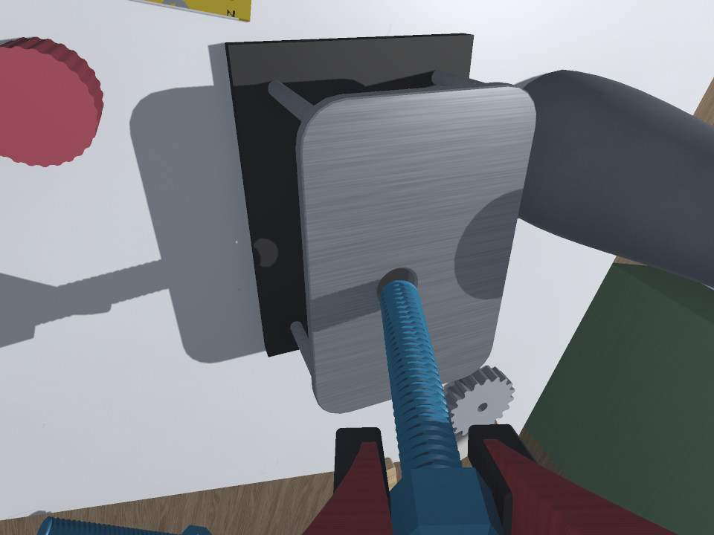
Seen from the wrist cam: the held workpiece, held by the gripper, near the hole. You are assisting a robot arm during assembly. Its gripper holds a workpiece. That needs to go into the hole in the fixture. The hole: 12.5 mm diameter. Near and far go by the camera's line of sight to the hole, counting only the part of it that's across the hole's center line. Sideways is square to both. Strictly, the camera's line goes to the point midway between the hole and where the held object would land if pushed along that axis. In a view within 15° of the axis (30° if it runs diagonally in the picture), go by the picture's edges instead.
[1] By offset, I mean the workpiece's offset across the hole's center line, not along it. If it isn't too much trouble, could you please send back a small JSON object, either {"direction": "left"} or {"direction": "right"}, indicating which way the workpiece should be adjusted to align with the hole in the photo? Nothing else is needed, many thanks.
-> {"direction": "right"}

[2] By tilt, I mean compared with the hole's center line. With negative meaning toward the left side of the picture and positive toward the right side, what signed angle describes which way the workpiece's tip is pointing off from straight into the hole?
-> +15.4°

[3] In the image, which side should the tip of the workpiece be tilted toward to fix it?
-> Left

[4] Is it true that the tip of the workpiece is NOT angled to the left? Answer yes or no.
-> yes

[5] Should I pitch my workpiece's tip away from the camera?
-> No.

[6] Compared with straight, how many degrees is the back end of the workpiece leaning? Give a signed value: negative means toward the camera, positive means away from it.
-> -12.8°

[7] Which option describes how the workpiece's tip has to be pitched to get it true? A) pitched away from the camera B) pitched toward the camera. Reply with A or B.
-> B
